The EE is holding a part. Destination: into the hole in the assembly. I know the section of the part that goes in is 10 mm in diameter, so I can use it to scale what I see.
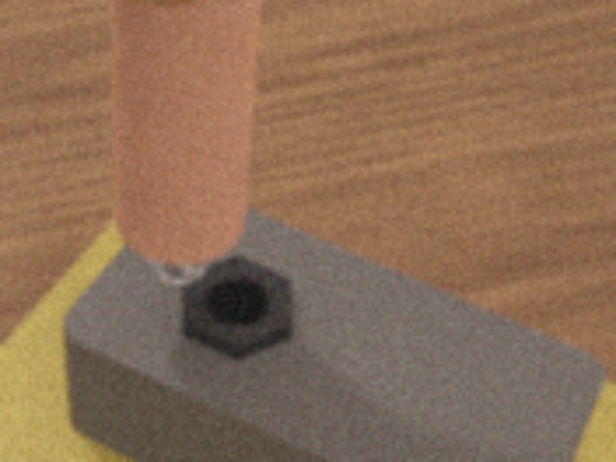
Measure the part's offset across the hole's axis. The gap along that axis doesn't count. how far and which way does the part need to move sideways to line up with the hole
11 mm right
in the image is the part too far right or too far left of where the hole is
too far left
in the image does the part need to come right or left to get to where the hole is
right
